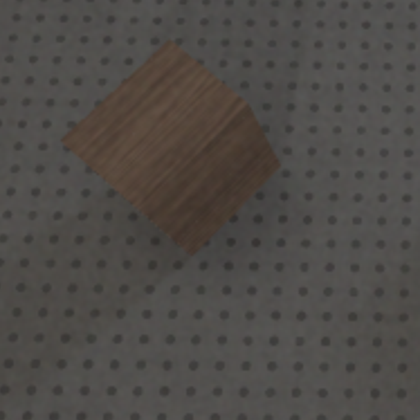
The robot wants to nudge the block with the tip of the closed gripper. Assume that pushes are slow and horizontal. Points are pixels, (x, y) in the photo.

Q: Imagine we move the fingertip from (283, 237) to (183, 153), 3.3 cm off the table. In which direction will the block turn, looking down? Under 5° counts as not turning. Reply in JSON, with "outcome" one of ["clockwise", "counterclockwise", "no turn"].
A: {"outcome": "no turn"}
